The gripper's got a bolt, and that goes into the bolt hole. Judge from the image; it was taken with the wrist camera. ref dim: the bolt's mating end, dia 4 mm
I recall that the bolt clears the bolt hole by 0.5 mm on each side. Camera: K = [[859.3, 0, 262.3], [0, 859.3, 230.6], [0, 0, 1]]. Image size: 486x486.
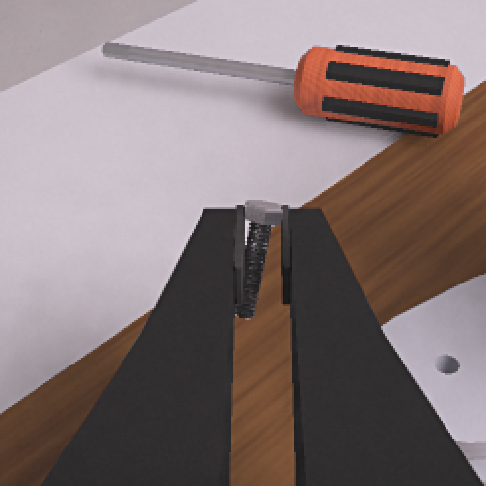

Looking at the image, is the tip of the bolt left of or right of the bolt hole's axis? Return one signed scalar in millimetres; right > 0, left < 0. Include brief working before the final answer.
Tip at (243, 314), bolt hole at (446, 364)
Gap along the axis ≈ 18.7 mm
Pushed straight in, it lands at (247, 383)
Its miss has a component of 198.1 px left
Scale that way ≈ 5.21 px/mm
Offset = 198.1 / 5.21 = 38.0 mm
Answer: -38.0

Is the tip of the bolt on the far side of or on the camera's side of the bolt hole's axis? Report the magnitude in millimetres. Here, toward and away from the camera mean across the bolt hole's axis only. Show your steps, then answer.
Tip at (243, 314), bolt hole at (446, 364)
Gap along the axis ≈ 18.7 mm
Pushed straight in, it lands at (247, 383)
Its miss has a component of 33.8 px towards the camera
Scale that way ≈ 3.97 px/mm
Offset = 33.8 / 3.97 = 8.5 mm
Answer: Camera's side, 8.5 mm

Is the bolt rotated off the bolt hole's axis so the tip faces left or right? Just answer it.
Left

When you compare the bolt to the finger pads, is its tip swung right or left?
Left

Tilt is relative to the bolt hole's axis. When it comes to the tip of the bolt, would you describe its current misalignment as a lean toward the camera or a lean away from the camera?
Toward

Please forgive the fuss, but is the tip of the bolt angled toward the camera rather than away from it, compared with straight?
Yes

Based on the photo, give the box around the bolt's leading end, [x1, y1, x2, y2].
[232, 310, 254, 319]

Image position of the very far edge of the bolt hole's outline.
(446, 354)

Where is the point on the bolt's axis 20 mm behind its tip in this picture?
(263, 207)

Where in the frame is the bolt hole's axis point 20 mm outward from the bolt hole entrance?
(459, 290)

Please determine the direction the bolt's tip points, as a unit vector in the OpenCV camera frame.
[-0.18, 0.95, 0.26]
